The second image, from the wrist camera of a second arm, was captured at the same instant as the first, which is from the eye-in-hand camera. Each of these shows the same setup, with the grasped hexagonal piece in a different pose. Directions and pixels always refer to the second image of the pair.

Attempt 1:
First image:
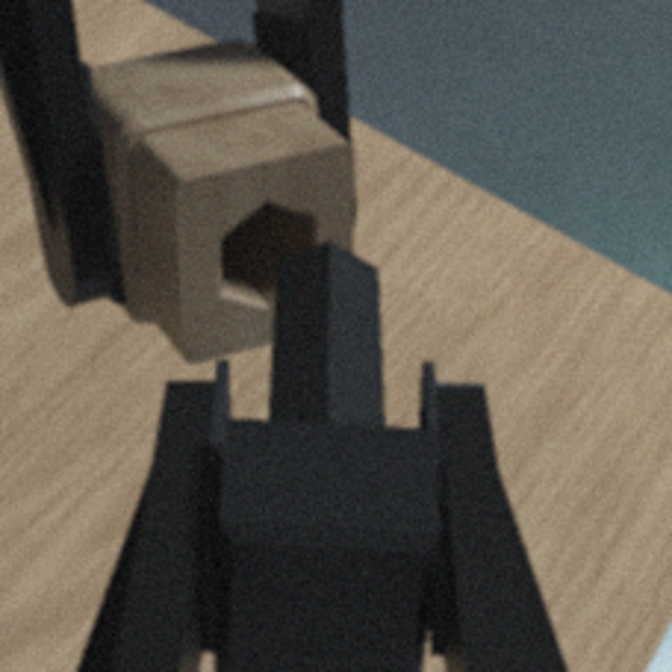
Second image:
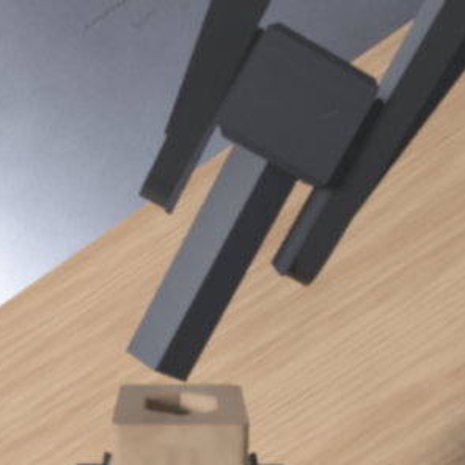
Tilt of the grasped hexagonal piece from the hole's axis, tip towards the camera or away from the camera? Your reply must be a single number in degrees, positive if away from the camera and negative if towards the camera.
0

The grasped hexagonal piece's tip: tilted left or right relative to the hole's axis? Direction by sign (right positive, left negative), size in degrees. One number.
-28

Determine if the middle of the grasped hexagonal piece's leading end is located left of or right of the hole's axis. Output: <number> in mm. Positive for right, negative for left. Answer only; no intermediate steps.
-3

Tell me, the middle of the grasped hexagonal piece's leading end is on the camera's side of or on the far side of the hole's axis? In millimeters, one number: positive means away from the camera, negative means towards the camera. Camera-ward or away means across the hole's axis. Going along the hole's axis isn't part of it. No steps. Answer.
2
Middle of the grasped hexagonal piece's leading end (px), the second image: (157, 362)

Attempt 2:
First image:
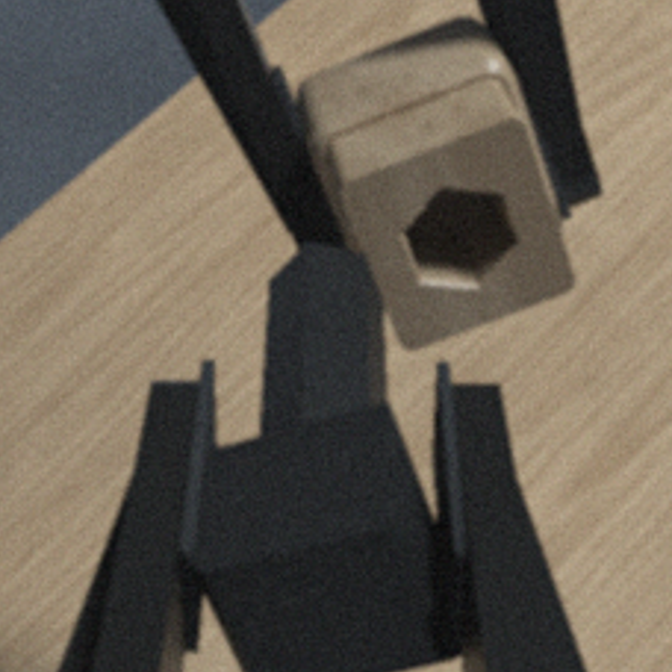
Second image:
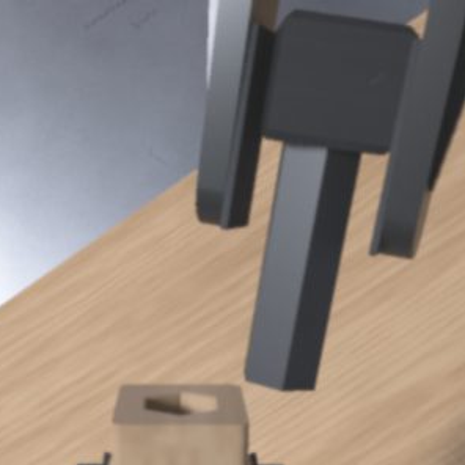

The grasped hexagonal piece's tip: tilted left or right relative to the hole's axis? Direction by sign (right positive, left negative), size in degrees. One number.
-8

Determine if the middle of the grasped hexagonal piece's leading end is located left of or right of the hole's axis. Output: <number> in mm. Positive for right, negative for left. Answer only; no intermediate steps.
13

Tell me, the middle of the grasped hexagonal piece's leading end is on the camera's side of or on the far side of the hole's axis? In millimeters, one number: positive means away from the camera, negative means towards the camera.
-1
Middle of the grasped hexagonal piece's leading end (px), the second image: (278, 381)

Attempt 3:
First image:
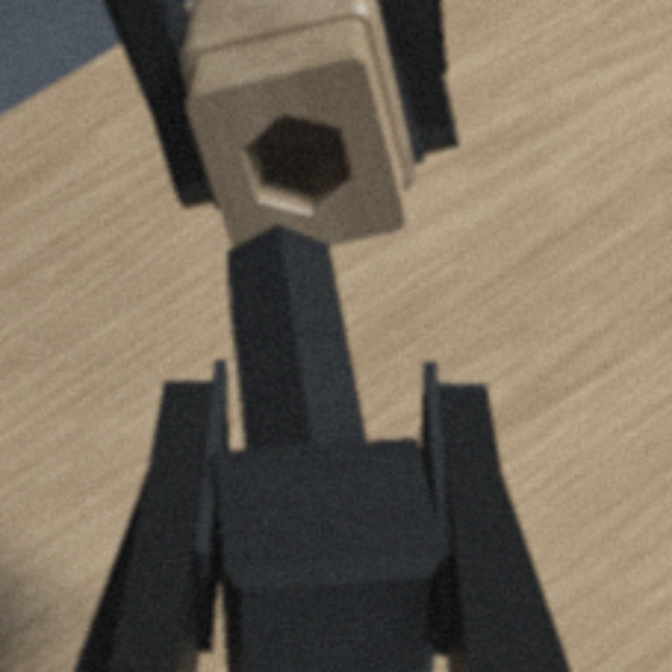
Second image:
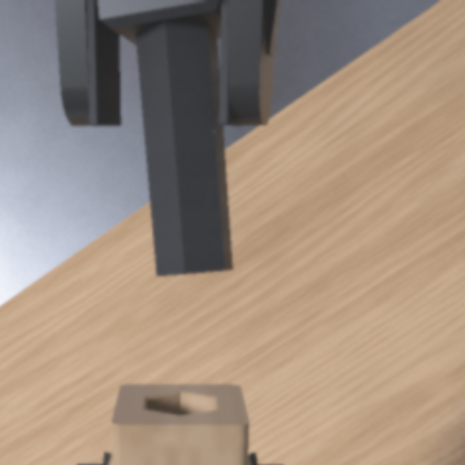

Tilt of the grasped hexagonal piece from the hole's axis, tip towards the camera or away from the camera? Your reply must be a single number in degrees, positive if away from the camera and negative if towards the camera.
-8

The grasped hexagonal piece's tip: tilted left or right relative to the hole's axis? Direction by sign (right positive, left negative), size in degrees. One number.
5

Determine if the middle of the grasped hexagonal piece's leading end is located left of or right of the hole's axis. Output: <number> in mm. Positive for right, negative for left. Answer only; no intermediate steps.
2

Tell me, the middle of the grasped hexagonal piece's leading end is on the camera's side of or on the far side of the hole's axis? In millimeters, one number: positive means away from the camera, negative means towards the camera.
1
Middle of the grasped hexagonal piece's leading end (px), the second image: (195, 273)

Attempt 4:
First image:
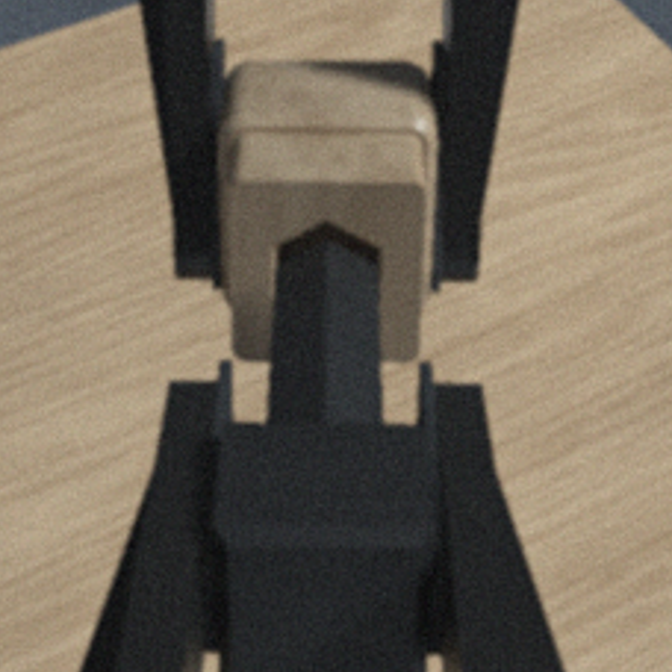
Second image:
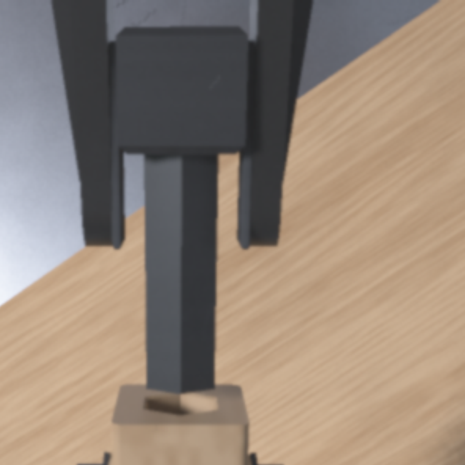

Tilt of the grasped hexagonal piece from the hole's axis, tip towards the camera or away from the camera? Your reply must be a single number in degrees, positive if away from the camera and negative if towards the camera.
0

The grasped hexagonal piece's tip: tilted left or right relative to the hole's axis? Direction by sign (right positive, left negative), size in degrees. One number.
0

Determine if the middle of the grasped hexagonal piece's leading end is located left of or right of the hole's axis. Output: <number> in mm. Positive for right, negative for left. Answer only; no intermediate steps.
0

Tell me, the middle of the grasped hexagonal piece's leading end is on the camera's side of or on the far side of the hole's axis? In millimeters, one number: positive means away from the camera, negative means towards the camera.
0
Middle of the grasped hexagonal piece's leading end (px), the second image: (180, 383)
